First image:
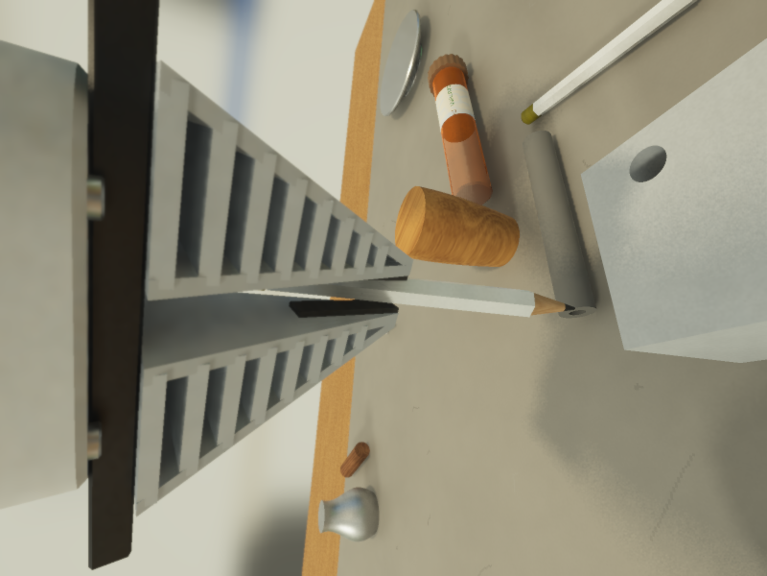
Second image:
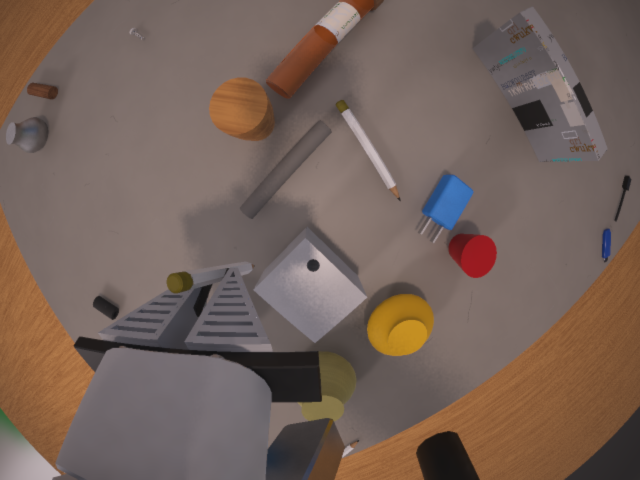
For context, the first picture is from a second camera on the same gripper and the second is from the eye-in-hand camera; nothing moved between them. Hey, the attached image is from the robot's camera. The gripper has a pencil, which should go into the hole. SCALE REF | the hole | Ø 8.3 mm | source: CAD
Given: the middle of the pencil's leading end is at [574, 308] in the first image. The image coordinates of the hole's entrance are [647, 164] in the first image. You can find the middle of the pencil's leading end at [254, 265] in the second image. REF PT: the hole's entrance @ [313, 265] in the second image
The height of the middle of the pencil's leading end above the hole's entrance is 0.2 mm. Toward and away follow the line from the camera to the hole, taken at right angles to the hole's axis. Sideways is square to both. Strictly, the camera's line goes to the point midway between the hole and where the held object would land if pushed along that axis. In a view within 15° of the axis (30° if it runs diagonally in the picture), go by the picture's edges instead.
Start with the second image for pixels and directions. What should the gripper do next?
Swing the pencil's rear end 11° right and 9° farther from the camera, pivoting on its leading end. Shift the pencil 35.1 mm right and 13.9 mm closer to the camera. Then push it straight in.
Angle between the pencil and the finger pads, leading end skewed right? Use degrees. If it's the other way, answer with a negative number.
7
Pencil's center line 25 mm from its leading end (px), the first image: [483, 298]
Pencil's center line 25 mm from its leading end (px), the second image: [239, 269]
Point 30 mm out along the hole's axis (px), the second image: [312, 281]
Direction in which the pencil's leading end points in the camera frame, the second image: [0.15, 0.02, 0.99]
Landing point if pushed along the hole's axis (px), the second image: [254, 265]
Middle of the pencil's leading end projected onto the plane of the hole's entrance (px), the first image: [574, 308]
